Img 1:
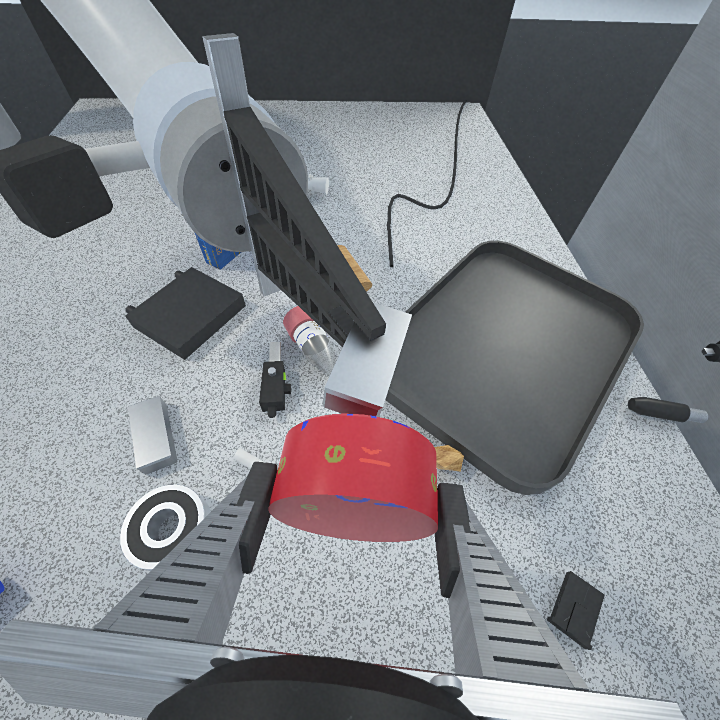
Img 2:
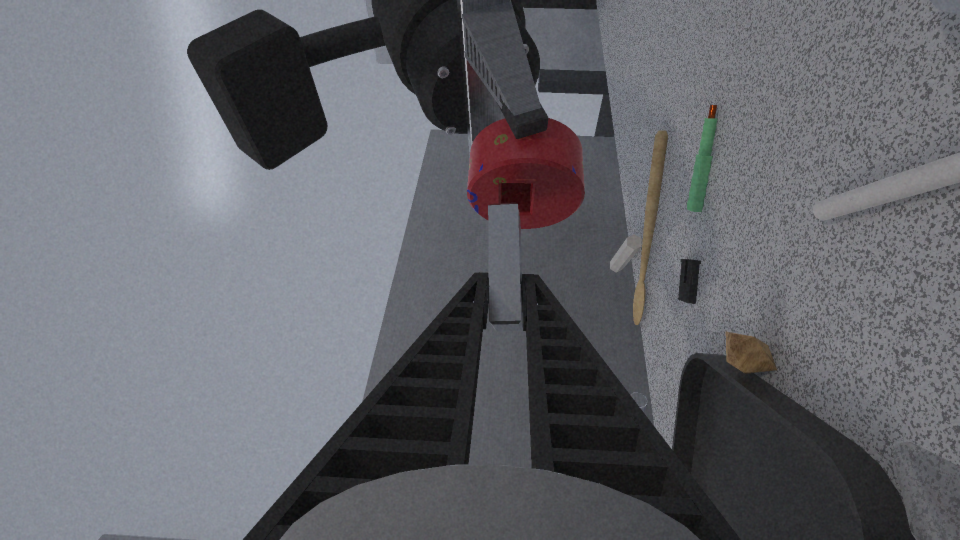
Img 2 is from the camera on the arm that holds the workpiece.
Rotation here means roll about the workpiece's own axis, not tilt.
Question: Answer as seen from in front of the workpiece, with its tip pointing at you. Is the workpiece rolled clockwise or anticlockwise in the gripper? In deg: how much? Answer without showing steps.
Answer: 5° clockwise
